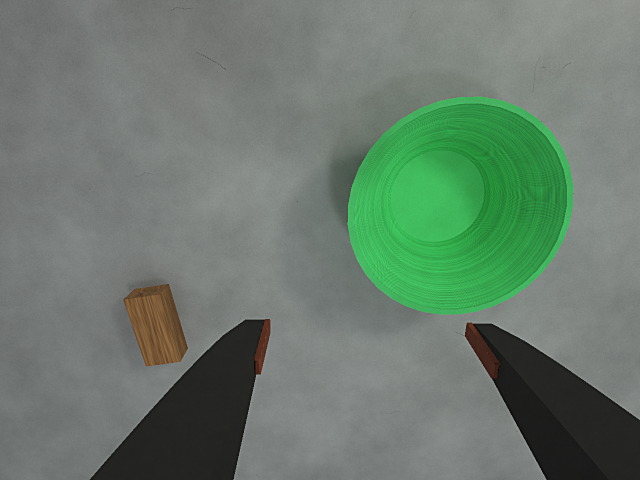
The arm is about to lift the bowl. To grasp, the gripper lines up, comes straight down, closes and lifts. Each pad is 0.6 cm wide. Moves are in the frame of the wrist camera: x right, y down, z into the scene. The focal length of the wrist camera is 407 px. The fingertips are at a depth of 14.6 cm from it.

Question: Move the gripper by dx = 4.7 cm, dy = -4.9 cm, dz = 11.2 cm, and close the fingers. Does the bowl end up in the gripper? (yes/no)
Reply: no

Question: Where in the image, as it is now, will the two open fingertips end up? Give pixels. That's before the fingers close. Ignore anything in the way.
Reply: (366, 210) and (476, 212)
